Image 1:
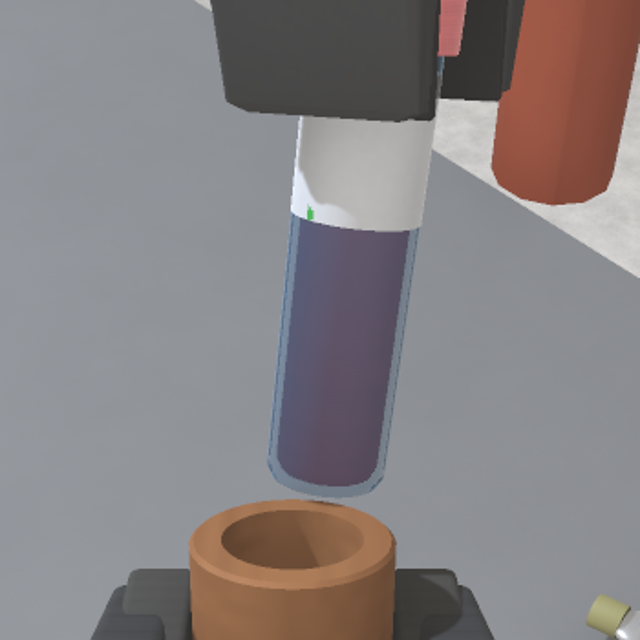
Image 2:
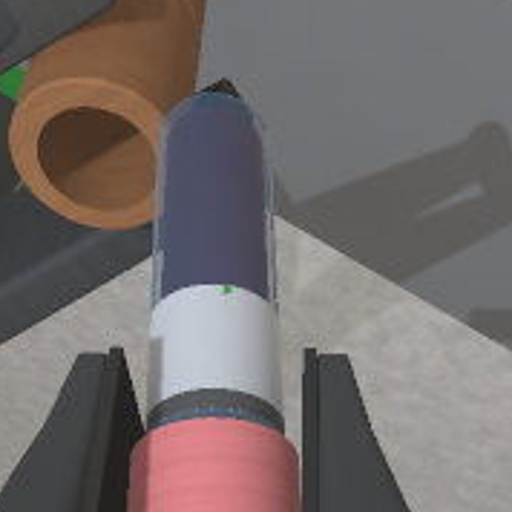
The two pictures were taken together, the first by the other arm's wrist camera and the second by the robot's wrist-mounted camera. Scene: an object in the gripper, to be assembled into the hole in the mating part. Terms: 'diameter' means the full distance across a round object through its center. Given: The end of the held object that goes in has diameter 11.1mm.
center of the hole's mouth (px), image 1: [292, 538]
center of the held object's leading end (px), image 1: [324, 476]
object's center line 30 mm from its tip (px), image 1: [365, 140]
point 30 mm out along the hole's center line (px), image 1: [292, 171]
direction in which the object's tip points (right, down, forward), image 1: [-0.10, 0.88, 0.46]
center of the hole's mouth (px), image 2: [98, 162]
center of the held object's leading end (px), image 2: [214, 137]
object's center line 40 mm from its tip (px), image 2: [215, 494]
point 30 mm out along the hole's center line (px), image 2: [51, 388]
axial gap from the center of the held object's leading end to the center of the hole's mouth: 1 mm
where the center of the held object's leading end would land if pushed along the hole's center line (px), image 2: [215, 133]
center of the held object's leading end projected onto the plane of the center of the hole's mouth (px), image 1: [324, 483]

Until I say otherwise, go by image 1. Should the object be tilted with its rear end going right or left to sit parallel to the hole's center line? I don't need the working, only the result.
left

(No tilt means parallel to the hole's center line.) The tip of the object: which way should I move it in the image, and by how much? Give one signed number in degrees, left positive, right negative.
-6°

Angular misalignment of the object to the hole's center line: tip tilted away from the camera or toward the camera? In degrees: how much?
0°

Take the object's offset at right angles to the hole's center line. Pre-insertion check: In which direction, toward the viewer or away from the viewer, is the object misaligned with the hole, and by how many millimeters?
Away from the viewer, 12 mm

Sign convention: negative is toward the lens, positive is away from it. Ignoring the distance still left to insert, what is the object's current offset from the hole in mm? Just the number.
12
